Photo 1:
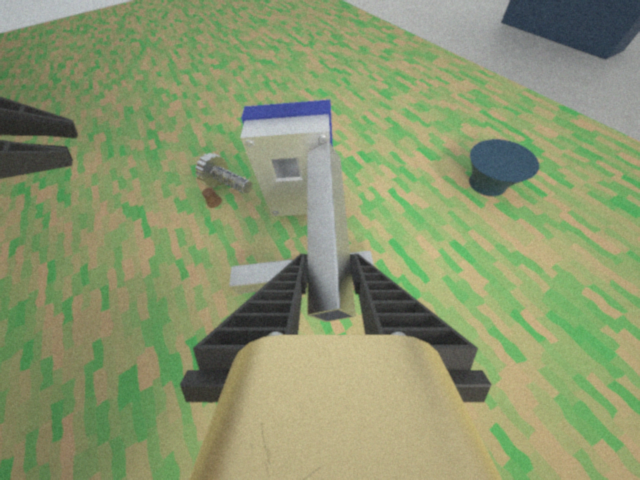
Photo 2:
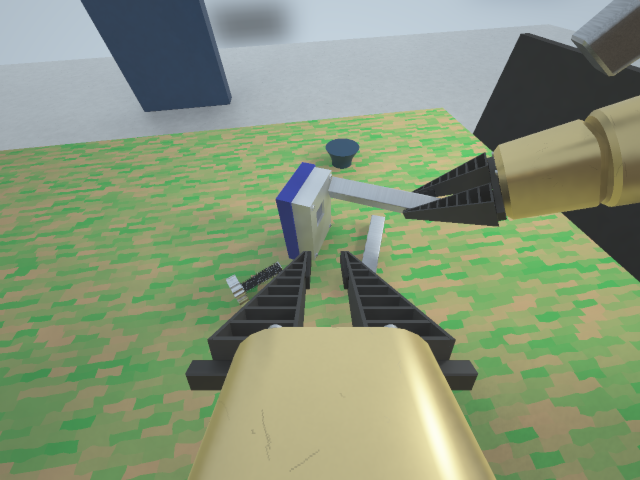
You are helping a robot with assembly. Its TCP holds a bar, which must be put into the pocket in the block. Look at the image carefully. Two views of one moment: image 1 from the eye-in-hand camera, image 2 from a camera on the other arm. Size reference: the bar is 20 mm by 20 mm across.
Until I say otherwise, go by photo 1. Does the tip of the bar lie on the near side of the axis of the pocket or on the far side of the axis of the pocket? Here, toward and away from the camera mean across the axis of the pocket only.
near side
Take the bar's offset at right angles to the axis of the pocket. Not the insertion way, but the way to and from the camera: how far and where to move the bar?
18.9 mm farther from the camera
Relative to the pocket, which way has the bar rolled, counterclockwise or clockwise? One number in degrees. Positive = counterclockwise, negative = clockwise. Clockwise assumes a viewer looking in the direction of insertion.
28
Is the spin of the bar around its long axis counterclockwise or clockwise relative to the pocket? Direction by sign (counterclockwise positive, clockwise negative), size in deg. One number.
28
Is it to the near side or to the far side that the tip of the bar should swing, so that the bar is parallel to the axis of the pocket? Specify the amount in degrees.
far side, 1°
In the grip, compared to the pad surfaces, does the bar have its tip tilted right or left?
left
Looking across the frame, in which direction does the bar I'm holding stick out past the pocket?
To the right.
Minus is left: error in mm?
31.0 mm
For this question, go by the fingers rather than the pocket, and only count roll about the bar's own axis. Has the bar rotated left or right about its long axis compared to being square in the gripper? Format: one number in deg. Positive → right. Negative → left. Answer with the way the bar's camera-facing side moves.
-32
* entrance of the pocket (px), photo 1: [286, 170]
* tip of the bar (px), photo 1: [324, 156]
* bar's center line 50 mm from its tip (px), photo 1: [326, 204]
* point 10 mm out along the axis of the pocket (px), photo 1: [285, 178]
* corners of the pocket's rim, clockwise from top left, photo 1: [270, 161], [296, 159], [300, 178], [276, 179]
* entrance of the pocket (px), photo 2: [320, 213]
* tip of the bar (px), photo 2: [331, 187]
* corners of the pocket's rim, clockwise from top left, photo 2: [323, 200], [323, 213], [317, 225], [317, 212]
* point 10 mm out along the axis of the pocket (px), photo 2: [328, 215]
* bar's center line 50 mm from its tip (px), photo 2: [371, 195]
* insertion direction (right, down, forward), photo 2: [-0.94, -0.25, 0.24]
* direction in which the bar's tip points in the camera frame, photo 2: [-0.94, -0.25, 0.23]
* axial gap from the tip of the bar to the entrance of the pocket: 2.0 mm
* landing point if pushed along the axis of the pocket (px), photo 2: [329, 186]
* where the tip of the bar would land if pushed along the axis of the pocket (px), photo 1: [324, 154]
